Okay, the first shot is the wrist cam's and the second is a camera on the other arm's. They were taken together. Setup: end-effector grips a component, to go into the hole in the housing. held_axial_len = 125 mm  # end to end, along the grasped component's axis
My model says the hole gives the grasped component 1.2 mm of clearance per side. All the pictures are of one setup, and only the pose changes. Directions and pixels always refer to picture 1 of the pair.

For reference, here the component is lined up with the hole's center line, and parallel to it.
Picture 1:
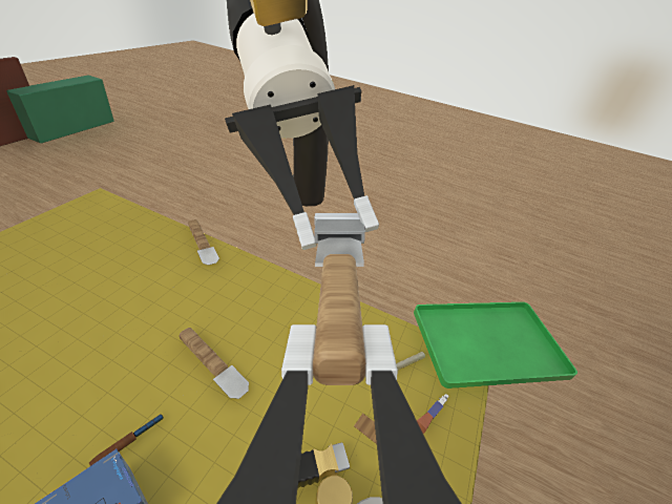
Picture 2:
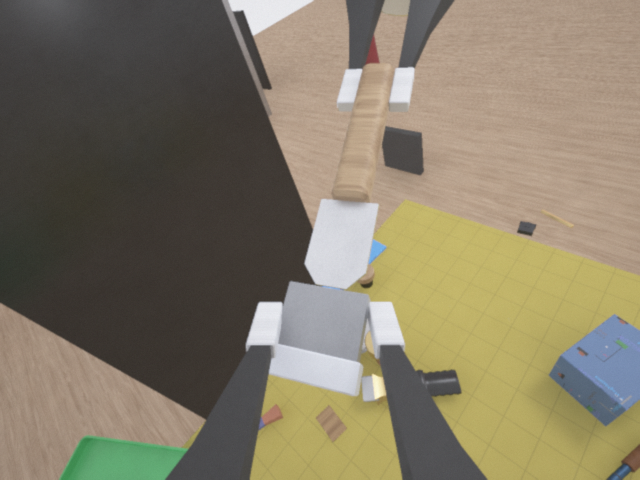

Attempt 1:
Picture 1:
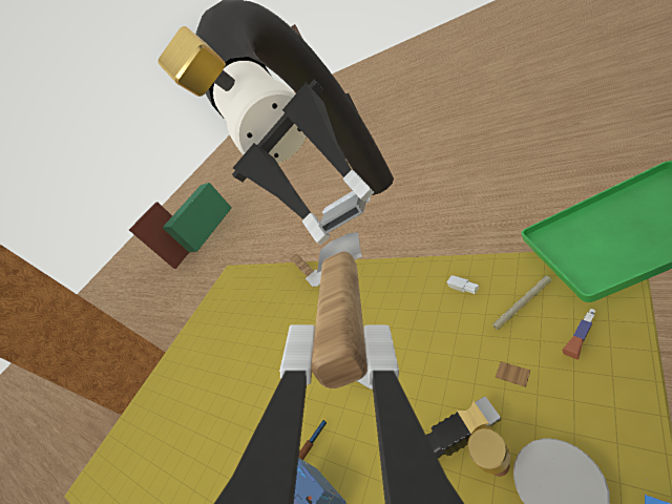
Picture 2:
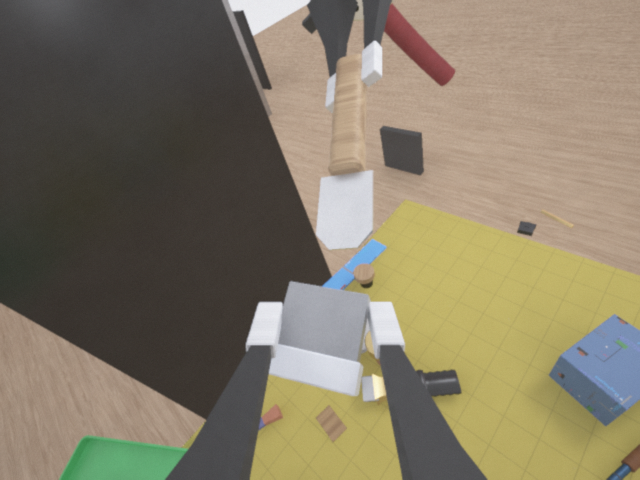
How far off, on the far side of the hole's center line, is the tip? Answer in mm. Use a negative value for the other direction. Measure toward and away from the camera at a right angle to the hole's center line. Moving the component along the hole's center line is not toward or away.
4
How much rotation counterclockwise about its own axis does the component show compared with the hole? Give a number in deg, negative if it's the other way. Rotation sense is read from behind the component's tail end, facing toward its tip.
-7
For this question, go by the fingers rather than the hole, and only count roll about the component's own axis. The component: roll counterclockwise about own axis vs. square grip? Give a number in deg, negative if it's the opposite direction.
27
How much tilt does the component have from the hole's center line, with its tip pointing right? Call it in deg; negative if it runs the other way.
-7
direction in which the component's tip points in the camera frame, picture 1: [0.01, -0.39, 0.92]
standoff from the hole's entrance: 21 mm
